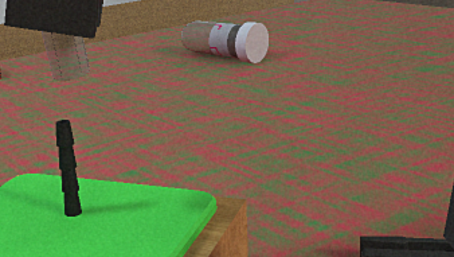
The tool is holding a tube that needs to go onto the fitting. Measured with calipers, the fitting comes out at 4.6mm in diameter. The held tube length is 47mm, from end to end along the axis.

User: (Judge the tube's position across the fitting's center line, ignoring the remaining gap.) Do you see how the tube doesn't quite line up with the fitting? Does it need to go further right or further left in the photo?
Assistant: It needs to go further left.
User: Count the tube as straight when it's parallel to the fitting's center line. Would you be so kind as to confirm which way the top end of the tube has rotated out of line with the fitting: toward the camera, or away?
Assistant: Toward
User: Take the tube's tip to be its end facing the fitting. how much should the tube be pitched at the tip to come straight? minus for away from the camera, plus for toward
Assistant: +4°
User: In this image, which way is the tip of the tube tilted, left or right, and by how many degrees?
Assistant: Right, 7 degrees
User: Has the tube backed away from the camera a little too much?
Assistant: No
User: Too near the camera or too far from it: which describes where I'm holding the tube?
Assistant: Too near the camera.
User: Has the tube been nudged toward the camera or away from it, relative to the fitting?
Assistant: Toward it
